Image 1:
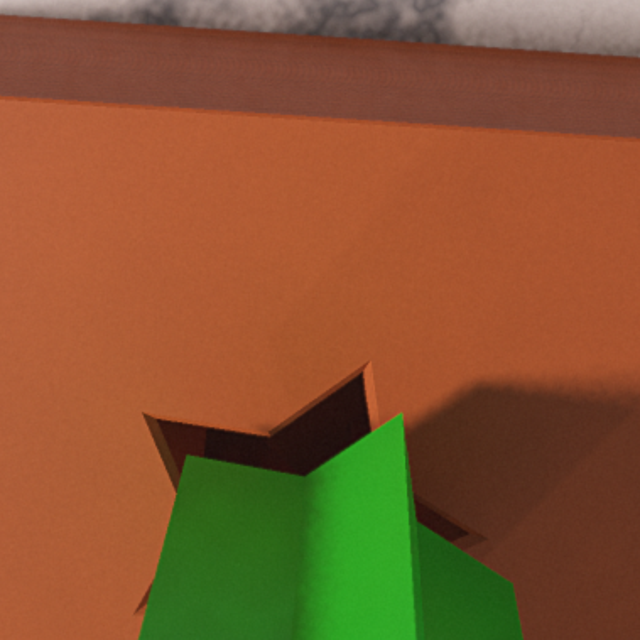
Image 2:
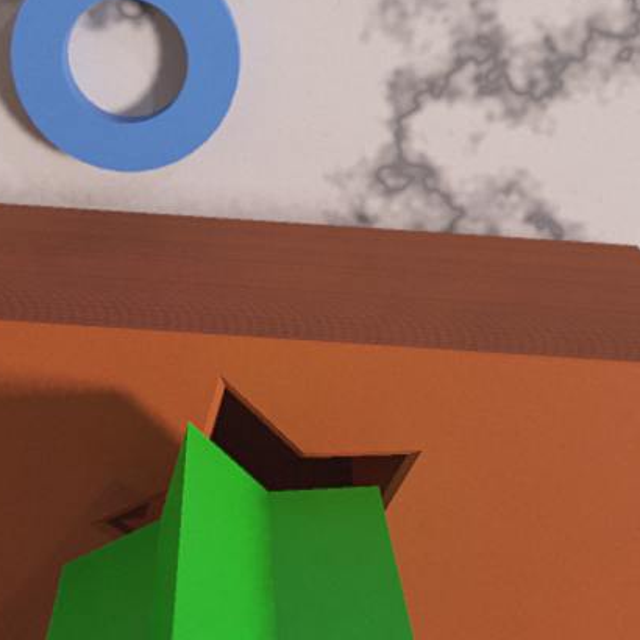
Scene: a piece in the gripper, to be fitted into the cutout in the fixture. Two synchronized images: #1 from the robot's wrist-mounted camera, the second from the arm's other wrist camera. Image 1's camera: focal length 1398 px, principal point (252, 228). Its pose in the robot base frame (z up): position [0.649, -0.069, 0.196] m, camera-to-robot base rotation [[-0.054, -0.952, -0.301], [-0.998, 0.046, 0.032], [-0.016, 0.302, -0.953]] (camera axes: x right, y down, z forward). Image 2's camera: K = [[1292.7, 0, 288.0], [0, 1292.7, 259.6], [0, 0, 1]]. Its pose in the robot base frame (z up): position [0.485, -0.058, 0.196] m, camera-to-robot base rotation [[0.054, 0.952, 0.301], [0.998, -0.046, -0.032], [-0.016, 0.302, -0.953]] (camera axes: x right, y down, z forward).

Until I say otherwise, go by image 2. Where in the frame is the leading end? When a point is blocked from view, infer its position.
(234, 565)
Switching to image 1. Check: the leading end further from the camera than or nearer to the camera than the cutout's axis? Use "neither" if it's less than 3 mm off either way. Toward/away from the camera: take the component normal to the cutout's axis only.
neither
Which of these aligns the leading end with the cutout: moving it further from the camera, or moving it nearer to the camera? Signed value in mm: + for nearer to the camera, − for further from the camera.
0.3
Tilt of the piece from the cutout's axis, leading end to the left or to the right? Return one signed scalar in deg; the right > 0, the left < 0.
3
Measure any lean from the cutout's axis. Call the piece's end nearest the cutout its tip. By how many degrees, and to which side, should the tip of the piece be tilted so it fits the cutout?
3° to the left
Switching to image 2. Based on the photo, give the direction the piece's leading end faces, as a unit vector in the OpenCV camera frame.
[-0.04, -0.30, 0.95]
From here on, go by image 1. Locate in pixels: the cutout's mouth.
(294, 526)
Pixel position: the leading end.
(328, 559)
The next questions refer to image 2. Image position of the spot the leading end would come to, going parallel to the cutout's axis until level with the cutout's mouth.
(237, 535)
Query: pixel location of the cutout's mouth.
(267, 536)
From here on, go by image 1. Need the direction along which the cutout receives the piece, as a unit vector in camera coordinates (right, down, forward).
[0.02, -0.30, 0.95]
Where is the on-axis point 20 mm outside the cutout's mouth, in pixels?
(296, 624)
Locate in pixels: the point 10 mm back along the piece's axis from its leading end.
(326, 610)
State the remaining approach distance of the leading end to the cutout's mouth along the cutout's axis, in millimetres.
7.1 mm
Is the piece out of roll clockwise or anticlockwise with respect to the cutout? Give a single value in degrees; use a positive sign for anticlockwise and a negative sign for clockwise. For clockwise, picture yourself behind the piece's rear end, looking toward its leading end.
0
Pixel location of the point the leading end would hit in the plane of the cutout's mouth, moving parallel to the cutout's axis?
(326, 527)
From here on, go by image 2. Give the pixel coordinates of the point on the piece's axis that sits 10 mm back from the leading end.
(234, 611)
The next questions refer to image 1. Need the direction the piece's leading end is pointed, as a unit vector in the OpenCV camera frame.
[0.08, -0.30, 0.95]
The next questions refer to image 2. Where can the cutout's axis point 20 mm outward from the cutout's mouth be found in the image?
(261, 627)
